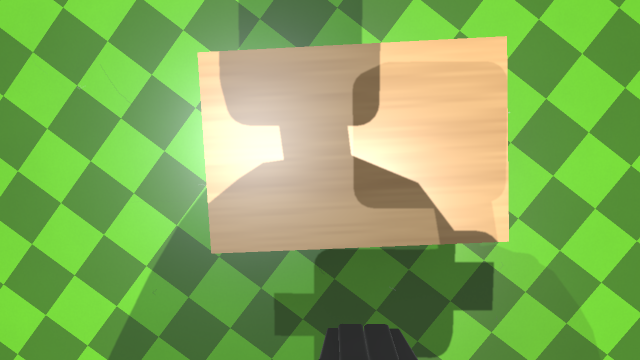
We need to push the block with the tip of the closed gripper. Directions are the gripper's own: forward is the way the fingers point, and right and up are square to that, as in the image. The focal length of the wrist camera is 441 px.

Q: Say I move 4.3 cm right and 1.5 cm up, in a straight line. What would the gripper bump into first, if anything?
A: Nothing

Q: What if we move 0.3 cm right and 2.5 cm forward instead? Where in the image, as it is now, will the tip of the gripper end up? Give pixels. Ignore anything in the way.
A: (364, 320)

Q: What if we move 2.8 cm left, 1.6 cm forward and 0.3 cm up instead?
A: (274, 322)
